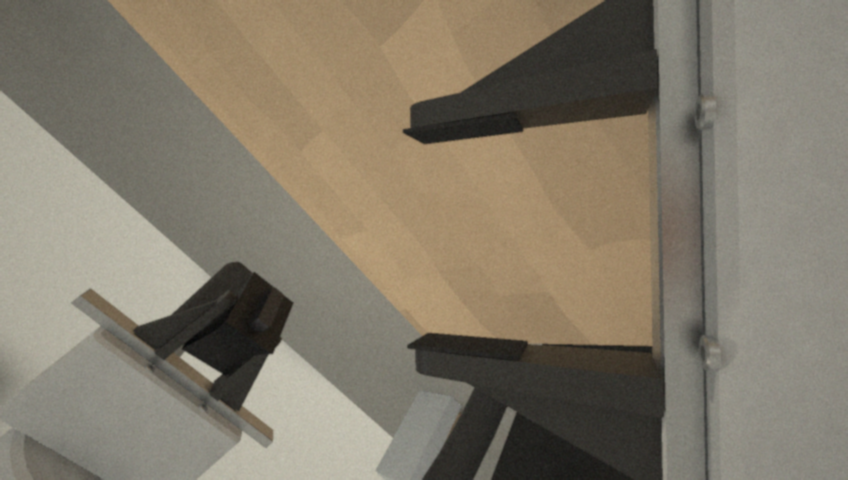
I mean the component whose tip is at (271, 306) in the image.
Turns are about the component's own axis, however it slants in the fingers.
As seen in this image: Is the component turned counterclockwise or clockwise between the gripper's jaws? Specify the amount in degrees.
Counterclockwise, 7°
